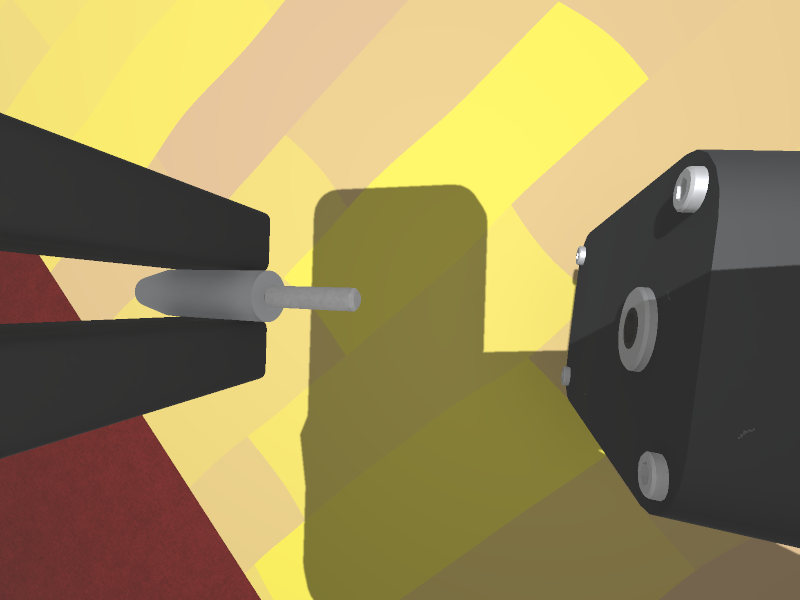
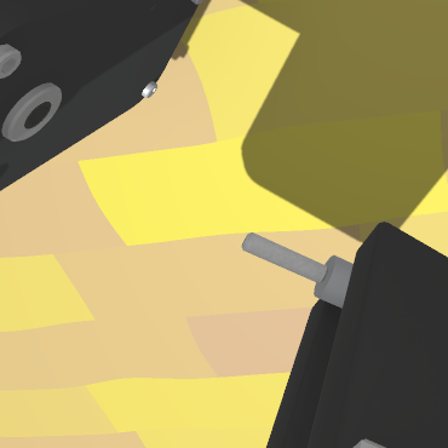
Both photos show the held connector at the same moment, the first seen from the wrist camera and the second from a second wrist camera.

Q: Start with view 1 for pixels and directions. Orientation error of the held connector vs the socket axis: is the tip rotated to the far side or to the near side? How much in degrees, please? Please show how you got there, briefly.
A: If it were straight, the held connector would be seen about 111° from end-on
It's seen about 117° from end-on
Its back end leans 117 - 111 = 6° to the far side, so its tip points to the near side
So: near side, 6 degrees
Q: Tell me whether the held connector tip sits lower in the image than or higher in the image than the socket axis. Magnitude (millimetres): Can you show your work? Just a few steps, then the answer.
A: Tip at (357, 299), socket at (630, 328)
Gap along the axis ≈ 41.6 mm
Pushed straight in, it lands at (631, 333)
Its miss has a component of 5.5 px toward the bottom of the picture
Scale that way ≈ 7.02 px/mm
Offset = 5.5 / 7.02 = 0.8 mm
So: lower, 0.8 mm
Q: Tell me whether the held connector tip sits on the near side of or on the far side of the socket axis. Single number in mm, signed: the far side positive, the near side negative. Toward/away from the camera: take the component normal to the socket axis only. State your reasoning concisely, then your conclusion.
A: View 1: tip at (357, 299), socket at (630, 328)
View 2: tip at (244, 239), socket at (37, 115)
Let g be the gap along the axis, d the offset away from view 1's camera, and s the offset downward in view 1
s ≈ 0.8 mm
In view 1 it looks 39.8 mm out along the axis: 0.96 g + 0.28 d = 39.8
In view 2 it looks -0.2 mm across the axis (down is positive): -0.69 d - 0.72 s = -0.2
Solving: g = 41.6 mm, d = -0.5 mm
So: -0.5
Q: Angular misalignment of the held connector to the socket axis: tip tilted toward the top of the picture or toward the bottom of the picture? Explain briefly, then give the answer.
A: Tip at (357, 299)
30 mm back along its center line: (218, 294)
If it were straight, that would be at (207, 281)
The difference has a component of 12.0 px toward the bottom of the picture
At about 5.23 px/mm, that's 12.0 / 5.23 = 2.3 mm
Its back end leans asin(2.3 / 30) = 4° that way, so its tip points toward the top of the picture
So: up
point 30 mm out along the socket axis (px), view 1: (425, 303)
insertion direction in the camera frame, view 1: [0.96, 0.12, -0.25]
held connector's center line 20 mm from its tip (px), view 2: (333, 279)
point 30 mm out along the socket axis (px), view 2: (192, 208)
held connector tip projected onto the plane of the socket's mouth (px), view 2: (36, 113)
